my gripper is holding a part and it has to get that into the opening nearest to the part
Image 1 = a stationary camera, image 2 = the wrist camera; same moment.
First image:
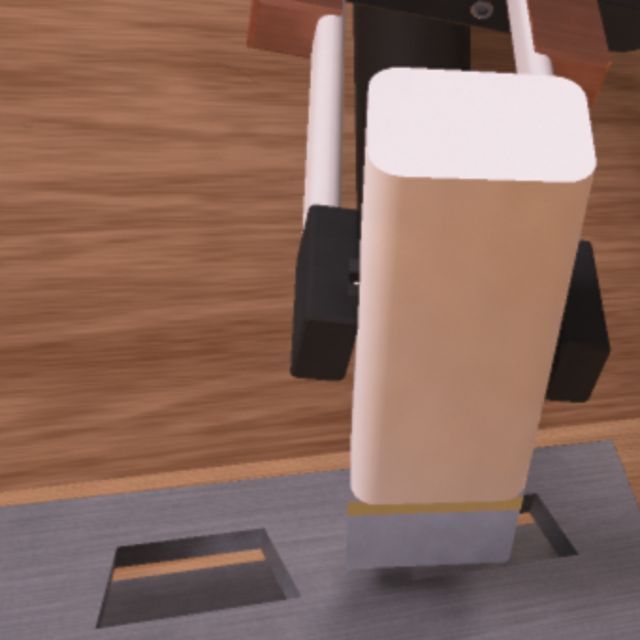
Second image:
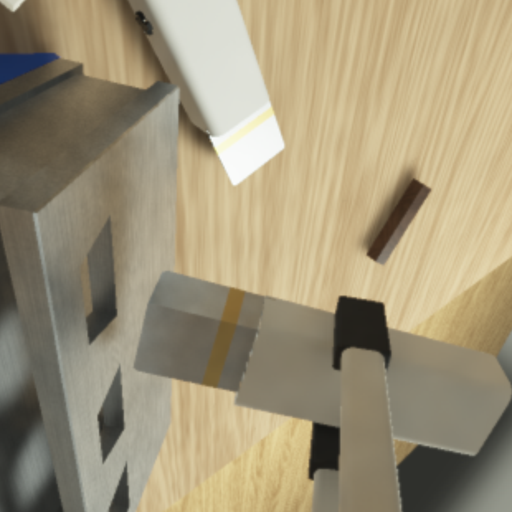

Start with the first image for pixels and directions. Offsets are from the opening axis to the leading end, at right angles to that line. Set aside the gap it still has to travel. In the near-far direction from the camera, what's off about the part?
It's too near the camera.
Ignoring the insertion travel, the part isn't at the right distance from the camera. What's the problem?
It's too close to the camera.
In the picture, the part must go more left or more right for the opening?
More right
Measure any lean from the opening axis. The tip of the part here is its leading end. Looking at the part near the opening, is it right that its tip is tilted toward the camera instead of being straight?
No
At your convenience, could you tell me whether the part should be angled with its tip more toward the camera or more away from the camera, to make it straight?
Toward
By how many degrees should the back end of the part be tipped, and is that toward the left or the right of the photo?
5°, toward the right.
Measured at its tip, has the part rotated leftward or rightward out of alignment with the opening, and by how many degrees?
Rightward, 5°
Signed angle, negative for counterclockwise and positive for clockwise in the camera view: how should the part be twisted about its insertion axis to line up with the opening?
-11°
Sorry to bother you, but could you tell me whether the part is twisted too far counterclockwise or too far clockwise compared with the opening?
Clockwise
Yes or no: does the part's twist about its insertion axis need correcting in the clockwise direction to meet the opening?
No
